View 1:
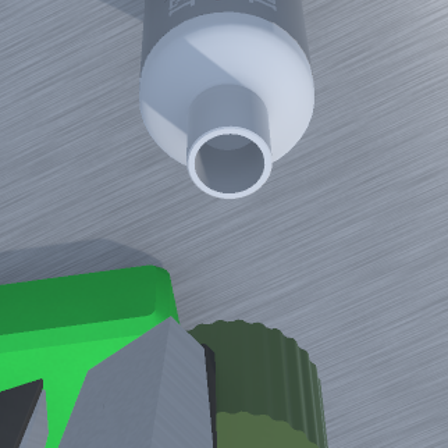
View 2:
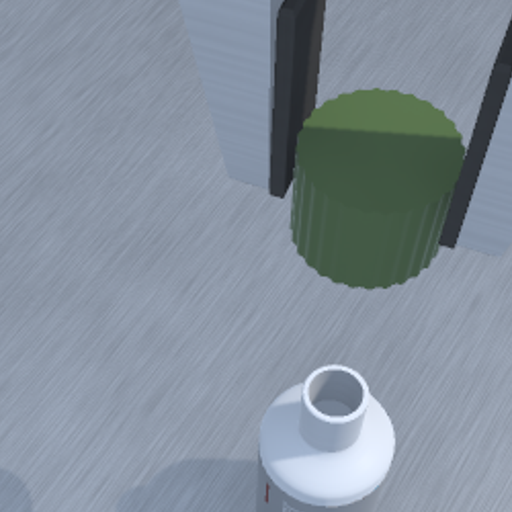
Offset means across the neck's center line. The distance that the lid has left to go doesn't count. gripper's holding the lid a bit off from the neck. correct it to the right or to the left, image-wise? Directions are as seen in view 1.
to the right
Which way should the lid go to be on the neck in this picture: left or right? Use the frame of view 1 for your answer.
right
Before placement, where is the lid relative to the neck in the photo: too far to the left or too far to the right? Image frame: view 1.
It's too far to the left.
